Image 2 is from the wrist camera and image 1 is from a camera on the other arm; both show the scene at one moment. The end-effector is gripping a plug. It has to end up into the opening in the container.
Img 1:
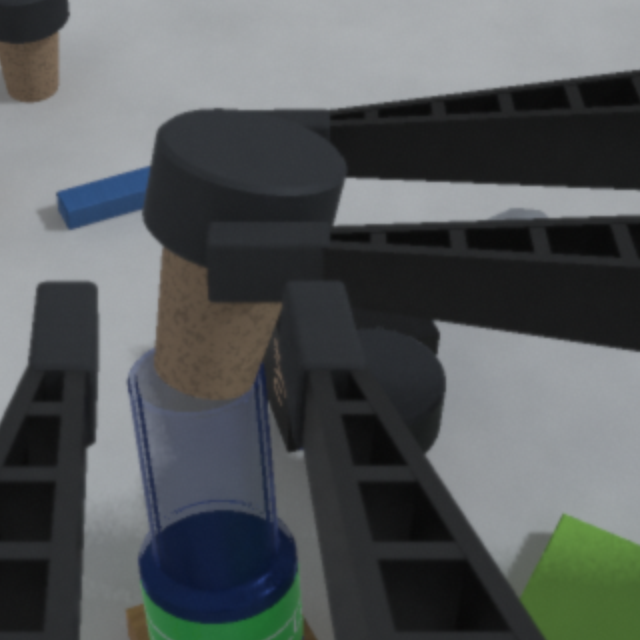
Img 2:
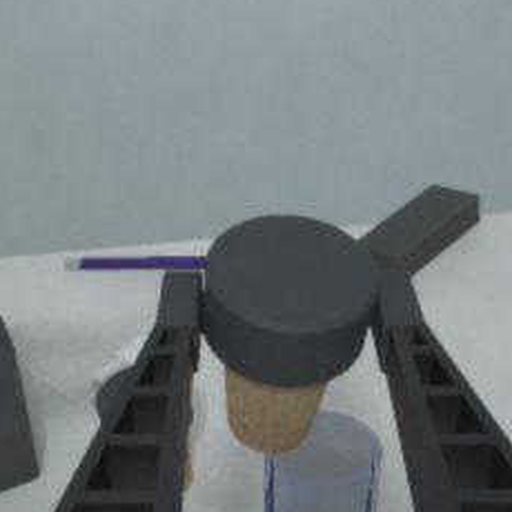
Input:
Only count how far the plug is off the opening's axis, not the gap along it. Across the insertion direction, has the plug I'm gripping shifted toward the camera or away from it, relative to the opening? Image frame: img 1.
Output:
It has shifted toward the camera.
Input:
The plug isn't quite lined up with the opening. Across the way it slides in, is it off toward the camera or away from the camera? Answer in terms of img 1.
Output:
toward
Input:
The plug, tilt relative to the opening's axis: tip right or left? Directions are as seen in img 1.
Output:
Left
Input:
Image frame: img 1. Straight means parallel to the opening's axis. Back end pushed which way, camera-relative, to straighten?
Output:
Toward the camera.
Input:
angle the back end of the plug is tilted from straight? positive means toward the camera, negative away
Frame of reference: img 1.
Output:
-2°
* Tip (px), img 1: (204, 370)
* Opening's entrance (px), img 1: (195, 374)
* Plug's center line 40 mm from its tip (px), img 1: (245, 177)
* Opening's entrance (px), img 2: (322, 444)
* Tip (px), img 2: (269, 418)
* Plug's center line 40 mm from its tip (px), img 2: (289, 288)
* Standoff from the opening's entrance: 10.2 mm
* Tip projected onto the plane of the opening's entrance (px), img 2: (268, 454)
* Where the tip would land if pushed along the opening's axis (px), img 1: (209, 413)
